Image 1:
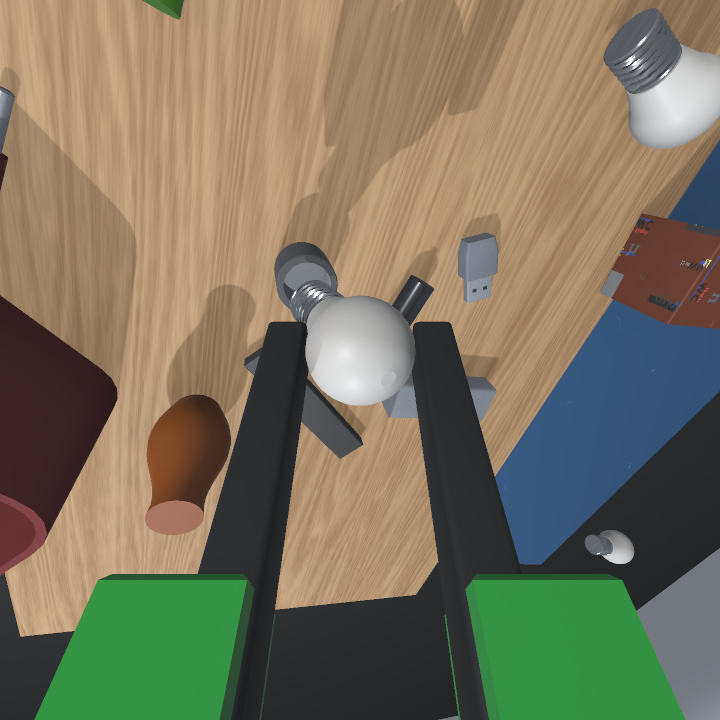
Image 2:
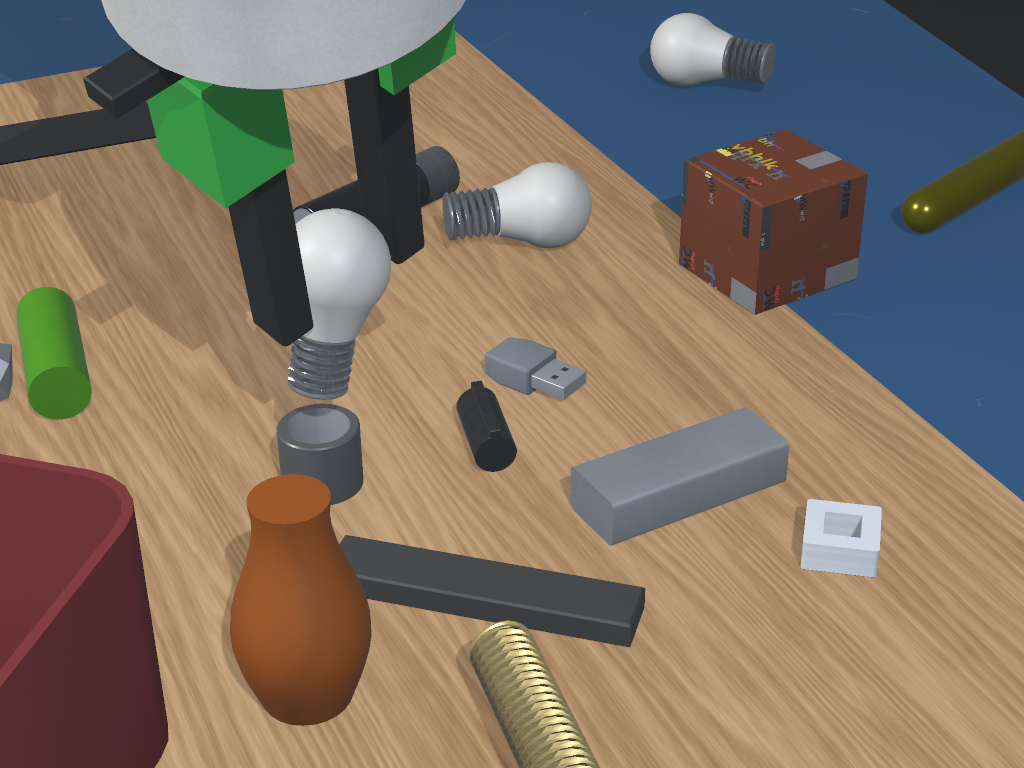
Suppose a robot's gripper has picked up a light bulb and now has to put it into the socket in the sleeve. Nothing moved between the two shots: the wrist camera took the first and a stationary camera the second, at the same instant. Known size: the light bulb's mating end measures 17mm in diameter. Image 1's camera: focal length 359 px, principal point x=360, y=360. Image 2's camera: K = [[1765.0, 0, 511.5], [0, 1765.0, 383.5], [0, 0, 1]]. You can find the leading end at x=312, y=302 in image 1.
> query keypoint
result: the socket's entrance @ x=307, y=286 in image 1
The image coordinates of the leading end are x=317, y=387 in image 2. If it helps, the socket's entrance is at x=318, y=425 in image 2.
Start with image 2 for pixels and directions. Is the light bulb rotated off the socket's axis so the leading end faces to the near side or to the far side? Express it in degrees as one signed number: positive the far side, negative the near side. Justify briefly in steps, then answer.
If it were straight, the light bulb would be seen about 57° from end-on
It's seen about 65° from end-on
Its back end leans 65 - 57 = 8° to the far side, so its leading end points to the near side
Answer: -8

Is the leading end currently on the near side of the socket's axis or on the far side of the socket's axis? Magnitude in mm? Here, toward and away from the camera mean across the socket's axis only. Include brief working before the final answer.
Image 2: leading end at x=317, y=387, socket at x=318, y=425
Image 1: leading end at x=312, y=302, socket at x=307, y=286
Let g be the gap along the axis, d the offset away from image 2's camera, and s the offset to the right in image 2
s ≈ 0.7 mm
In image 2 it looks 10.4 mm out along the axis: 0.83 g + 0.56 d = 10.4
In image 1 it looks 5.8 mm out along the axis: 0.36 g - 0.62 d + 0.7 s = 5.8
Solving: g = 13.2 mm, d = -0.9 mm
Answer: near side, 0.9 mm

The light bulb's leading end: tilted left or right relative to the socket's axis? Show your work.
Leading end at x=317, y=387
50 mm back along its center line: x=342, y=213
If it were straight, that would be at x=303, y=222
The difference has a component of 39.4 px right
At about 3.91 px/mm, that's 39.4 / 3.91 = 10.1 mm
Its back end leans asin(10.1 / 50) = 12° that way, so its leading end points left
Answer: left

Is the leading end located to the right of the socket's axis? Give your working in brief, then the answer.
Leading end at x=317, y=387, socket at x=318, y=425
Gap along the axis ≈ 13.1 mm
Pushed straight in, it lands at x=320, y=427
Its miss has a component of 2.7 px right
Scale that way ≈ 3.67 px/mm
Offset = 2.7 / 3.67 = 0.7 mm
Answer: yes
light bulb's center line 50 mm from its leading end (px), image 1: x=388, y=378
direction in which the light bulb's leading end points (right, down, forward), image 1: [-0.46, -0.48, 0.74]
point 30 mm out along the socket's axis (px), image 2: x=310, y=332
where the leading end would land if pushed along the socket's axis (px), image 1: x=308, y=289
